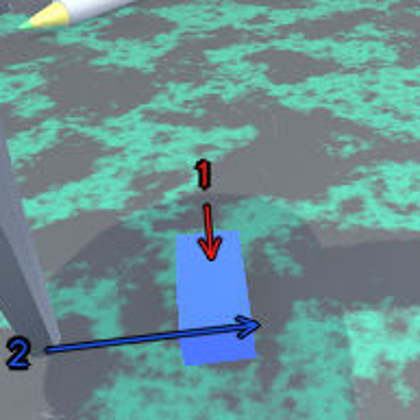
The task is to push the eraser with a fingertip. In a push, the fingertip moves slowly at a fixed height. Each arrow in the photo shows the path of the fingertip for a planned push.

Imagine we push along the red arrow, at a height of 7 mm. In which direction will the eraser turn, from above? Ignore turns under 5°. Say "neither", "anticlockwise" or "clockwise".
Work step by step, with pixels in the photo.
The push goes from (206, 206) to (211, 257).
In the photo, it goes mostly down.
The center of mass is at (213, 292).
The push's line passes through the center of mass.
Pushing down, through the center of mass, slides it with almost no turn.
Answer: neither
